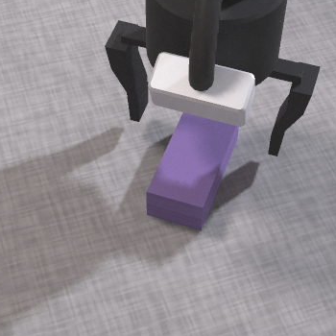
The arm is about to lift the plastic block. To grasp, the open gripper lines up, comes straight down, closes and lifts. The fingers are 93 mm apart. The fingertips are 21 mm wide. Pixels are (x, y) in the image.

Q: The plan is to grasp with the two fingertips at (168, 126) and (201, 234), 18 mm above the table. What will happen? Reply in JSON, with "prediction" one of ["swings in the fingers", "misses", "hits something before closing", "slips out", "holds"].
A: {"prediction": "hits something before closing"}
